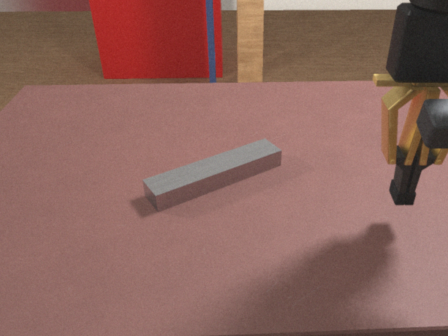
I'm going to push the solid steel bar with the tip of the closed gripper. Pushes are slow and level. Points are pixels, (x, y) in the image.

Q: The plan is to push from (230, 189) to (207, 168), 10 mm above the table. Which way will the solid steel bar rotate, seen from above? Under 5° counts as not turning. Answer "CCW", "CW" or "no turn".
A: CW
